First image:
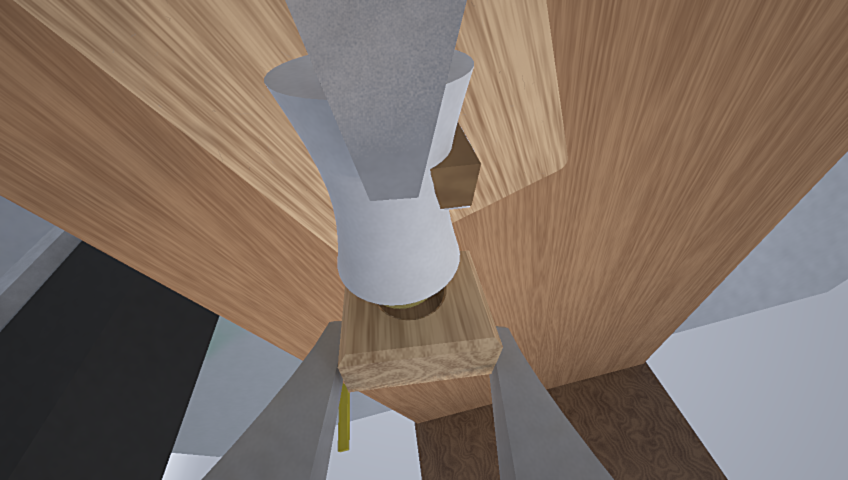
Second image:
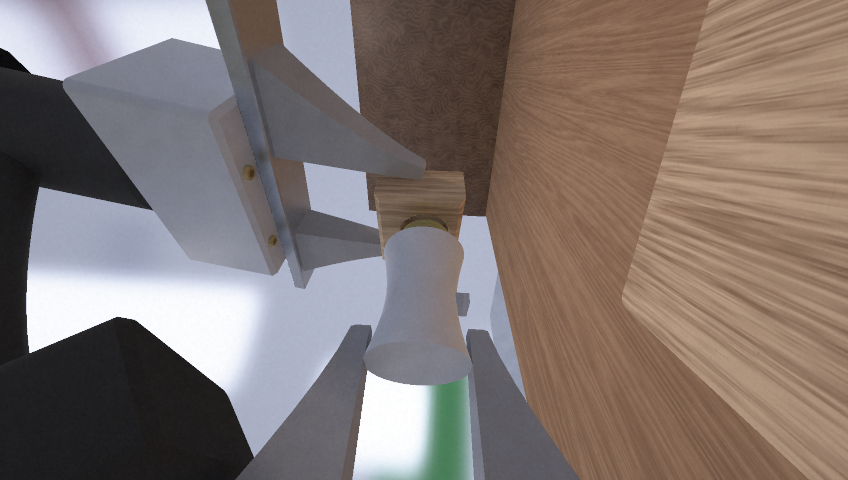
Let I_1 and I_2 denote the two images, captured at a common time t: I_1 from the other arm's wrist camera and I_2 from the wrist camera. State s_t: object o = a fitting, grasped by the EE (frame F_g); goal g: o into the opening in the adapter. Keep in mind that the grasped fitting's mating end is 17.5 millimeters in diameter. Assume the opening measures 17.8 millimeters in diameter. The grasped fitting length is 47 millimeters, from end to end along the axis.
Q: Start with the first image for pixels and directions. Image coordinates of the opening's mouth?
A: (409, 287)
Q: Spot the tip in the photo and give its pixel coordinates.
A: (402, 279)
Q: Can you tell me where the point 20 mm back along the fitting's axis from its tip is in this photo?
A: (393, 217)
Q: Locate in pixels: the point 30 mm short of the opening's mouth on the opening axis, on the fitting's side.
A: (406, 187)
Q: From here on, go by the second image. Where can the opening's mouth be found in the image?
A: (424, 233)
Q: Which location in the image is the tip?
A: (425, 236)
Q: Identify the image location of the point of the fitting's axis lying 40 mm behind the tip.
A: (418, 341)
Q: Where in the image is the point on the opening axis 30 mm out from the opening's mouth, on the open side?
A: (422, 304)
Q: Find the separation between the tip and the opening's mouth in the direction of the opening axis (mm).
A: 3.3 mm
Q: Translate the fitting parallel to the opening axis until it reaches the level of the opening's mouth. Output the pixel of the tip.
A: (425, 230)
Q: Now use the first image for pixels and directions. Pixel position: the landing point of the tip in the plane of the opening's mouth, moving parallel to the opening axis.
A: (403, 288)
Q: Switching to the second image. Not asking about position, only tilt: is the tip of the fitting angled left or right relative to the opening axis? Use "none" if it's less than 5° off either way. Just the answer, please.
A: none
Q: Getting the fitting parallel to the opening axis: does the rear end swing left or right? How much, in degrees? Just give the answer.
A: right, 1°
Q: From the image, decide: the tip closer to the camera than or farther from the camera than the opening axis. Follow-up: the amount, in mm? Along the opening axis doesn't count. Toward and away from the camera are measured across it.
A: closer, 1.7 mm
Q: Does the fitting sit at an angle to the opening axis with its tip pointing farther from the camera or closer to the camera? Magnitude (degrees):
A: farther, 3°
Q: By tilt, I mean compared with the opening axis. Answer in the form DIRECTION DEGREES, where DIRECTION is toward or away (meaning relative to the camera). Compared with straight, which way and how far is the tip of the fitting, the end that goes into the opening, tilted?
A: away 3
